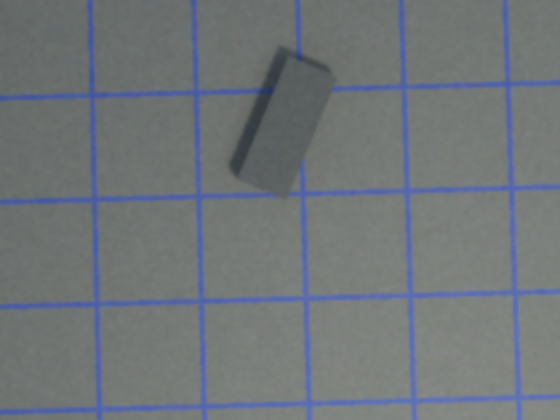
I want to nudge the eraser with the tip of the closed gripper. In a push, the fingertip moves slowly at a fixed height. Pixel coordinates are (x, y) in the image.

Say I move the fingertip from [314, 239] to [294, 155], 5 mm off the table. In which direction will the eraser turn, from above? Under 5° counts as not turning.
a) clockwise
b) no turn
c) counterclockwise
a
